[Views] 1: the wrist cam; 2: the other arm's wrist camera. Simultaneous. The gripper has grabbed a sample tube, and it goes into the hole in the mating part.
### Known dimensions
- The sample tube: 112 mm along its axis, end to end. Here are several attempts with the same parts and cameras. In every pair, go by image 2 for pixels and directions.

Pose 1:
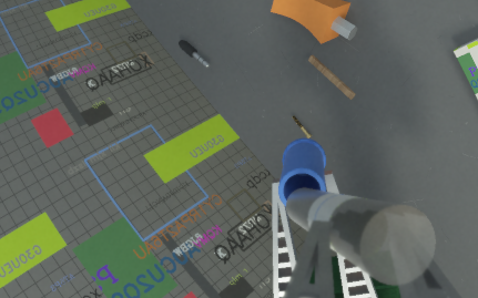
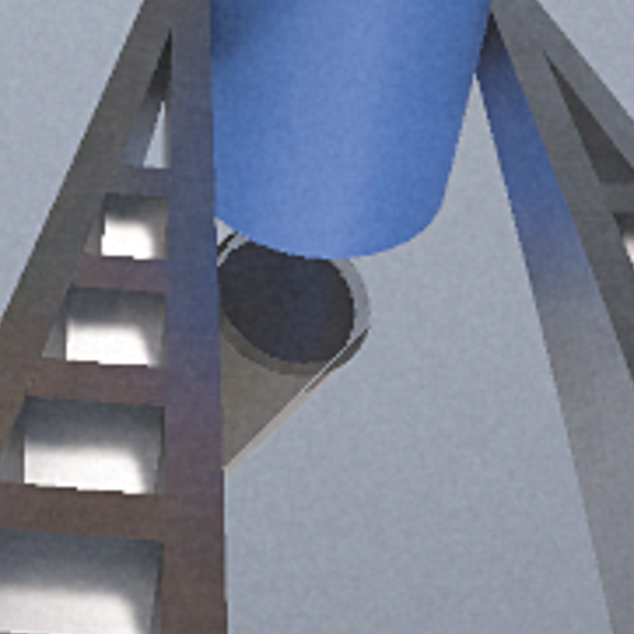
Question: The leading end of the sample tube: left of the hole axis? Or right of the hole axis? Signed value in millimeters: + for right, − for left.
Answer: -0.1
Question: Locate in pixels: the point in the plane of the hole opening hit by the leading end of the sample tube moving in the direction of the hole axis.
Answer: (312, 192)

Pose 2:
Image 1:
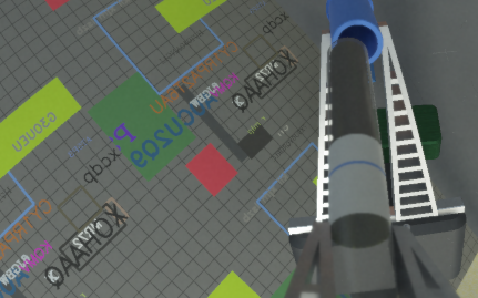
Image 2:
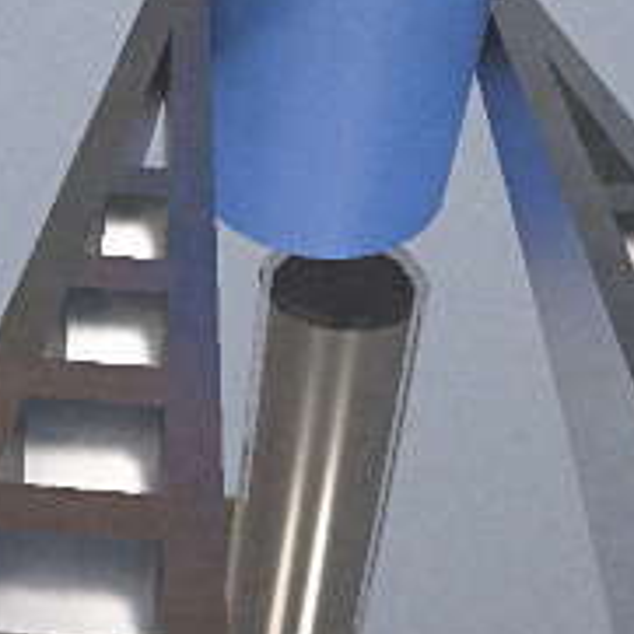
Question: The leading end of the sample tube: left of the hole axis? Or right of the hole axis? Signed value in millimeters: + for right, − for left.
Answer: +4.3
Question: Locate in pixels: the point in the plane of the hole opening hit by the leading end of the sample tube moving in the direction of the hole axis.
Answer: (370, 158)
